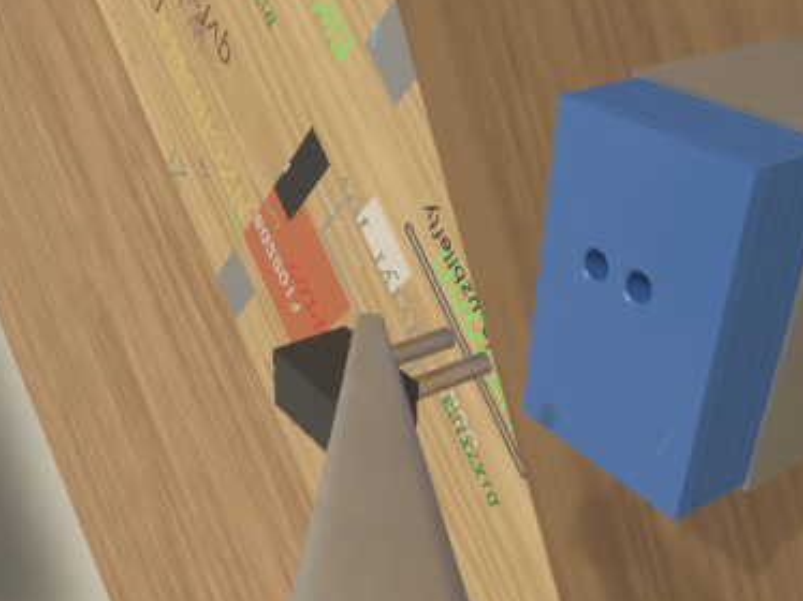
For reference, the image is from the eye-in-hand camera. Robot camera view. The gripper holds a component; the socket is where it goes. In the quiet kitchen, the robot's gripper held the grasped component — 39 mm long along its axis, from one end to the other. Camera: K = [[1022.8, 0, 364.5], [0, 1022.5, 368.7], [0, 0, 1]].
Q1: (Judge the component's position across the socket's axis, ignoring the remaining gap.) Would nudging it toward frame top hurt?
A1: No
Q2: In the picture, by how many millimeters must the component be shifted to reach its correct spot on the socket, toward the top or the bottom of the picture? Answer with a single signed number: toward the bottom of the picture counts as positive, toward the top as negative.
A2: -4 mm
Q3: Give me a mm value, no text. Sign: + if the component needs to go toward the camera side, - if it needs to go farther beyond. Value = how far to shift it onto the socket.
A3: 16
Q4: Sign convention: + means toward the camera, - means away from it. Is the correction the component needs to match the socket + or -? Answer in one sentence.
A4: The correction is +.
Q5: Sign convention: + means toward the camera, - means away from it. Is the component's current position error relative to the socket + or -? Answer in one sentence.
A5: The error is -.
